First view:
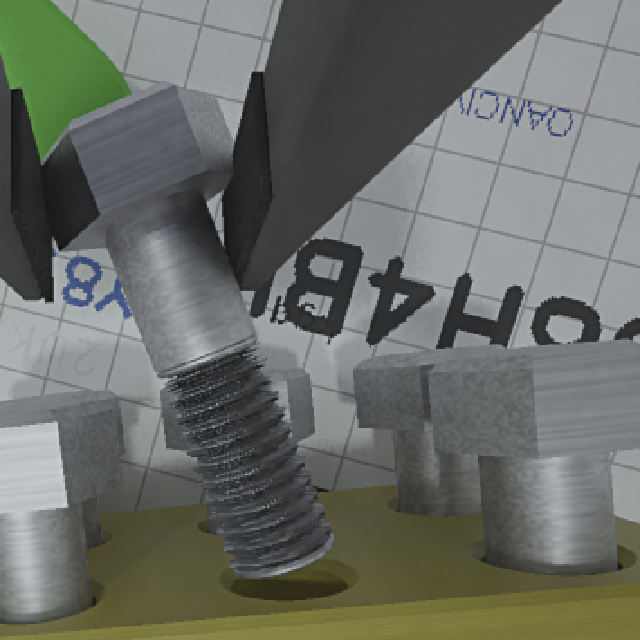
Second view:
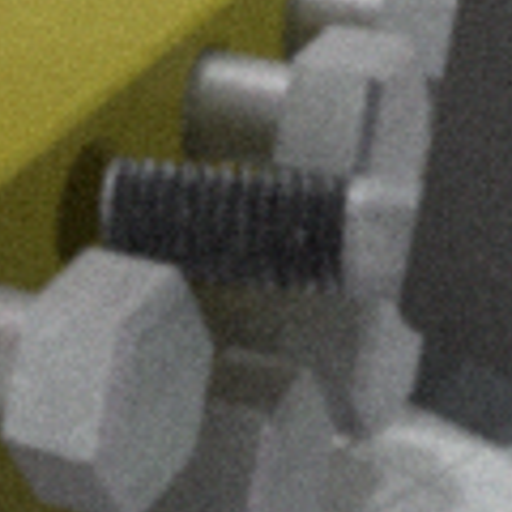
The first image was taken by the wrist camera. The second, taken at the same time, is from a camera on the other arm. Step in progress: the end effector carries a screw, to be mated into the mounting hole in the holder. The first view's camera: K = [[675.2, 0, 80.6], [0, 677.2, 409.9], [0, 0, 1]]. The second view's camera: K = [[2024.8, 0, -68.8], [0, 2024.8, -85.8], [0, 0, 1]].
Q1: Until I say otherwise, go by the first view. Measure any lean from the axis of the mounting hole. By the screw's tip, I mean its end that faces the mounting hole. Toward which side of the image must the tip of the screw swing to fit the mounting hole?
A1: Left

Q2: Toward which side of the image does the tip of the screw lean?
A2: Right
